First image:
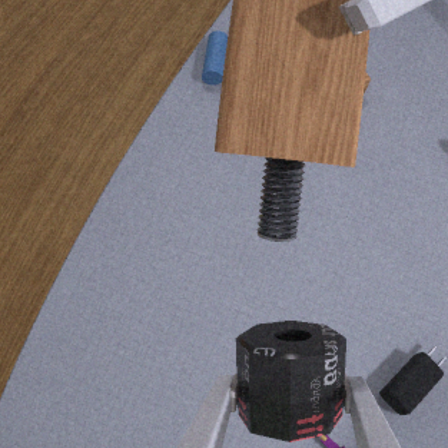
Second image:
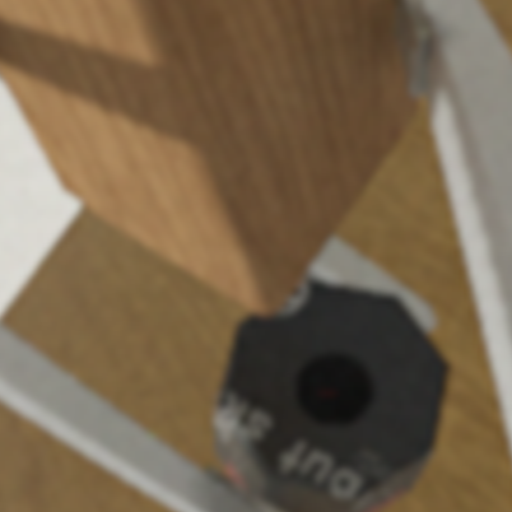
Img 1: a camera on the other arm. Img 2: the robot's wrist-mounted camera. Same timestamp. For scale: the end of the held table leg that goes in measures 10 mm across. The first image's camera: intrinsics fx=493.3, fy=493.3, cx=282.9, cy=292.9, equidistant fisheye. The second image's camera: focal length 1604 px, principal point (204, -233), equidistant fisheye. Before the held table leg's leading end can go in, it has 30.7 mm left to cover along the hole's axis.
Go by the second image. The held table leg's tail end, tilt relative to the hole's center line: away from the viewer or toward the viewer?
toward
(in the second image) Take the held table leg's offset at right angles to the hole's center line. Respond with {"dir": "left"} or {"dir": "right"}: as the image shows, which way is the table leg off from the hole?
{"dir": "left"}
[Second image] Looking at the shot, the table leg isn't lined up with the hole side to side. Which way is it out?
Left
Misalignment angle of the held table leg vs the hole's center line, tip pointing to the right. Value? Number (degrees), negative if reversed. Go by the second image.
10.3
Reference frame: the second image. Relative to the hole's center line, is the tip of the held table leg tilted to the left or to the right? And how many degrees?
10.3 deg right
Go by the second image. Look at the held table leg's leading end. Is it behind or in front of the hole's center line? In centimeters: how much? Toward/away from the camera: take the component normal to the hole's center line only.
1.04 cm behind
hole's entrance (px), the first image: (293, 335)
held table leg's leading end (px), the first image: (276, 236)
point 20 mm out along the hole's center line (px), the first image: (293, 267)
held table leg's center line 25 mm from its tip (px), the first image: (288, 133)
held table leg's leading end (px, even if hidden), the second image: (265, 215)
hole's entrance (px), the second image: (335, 389)
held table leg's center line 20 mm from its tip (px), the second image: (238, 146)
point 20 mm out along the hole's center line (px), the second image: (348, 343)
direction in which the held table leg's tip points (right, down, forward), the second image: [0.17, 0.61, 0.77]
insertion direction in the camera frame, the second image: [-0.01, 0.62, 0.78]
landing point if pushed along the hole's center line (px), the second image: (255, 301)
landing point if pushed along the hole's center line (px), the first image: (276, 355)
